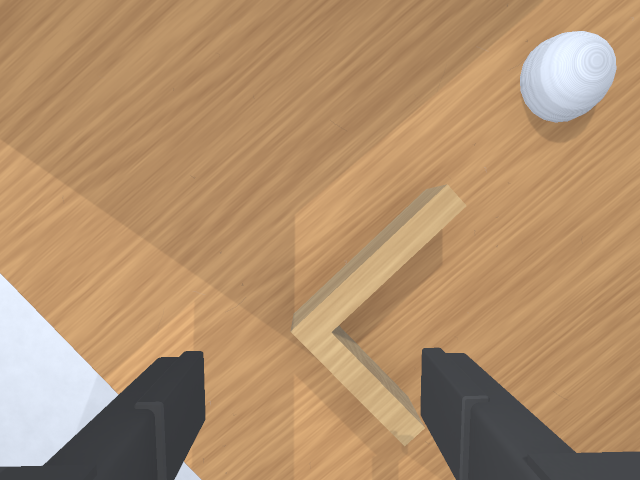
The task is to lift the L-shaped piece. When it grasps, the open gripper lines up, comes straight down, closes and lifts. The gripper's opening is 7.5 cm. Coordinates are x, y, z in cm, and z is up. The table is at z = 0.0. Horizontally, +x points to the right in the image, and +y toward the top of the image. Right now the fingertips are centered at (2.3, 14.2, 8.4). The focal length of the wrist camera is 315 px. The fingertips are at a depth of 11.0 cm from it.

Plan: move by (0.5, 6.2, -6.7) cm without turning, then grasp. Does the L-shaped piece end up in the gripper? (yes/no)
no

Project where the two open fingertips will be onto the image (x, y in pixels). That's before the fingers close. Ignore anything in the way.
(253, 209) and (390, 209)
